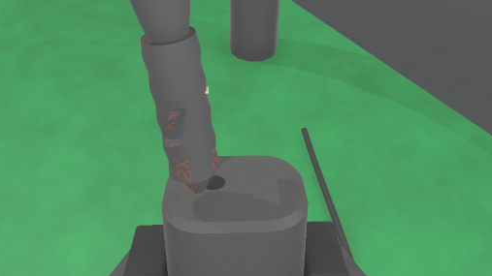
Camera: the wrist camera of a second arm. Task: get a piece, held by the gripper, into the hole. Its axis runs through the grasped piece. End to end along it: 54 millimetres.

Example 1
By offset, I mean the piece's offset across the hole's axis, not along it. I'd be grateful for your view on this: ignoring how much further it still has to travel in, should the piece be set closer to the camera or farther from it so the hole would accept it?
farther
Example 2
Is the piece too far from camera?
No
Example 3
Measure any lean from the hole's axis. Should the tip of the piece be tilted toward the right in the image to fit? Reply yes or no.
no
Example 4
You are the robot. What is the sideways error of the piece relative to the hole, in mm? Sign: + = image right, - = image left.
-3 mm
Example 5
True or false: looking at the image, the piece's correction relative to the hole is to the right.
True
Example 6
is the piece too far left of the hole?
yes
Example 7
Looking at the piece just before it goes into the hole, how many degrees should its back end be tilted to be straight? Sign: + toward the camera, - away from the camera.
-2.0°
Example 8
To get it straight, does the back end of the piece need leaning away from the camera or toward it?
Away from the camera
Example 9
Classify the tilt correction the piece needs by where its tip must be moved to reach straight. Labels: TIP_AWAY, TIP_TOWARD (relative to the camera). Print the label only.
TIP_TOWARD
